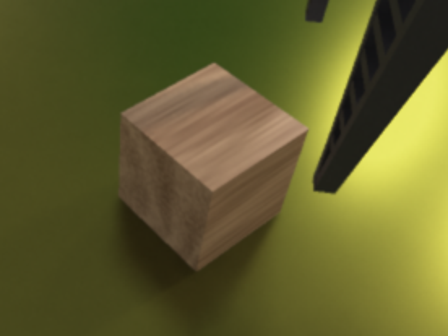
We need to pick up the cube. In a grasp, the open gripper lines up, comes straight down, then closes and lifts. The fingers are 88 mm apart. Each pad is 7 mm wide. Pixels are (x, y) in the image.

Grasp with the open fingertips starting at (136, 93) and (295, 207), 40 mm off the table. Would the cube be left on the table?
No
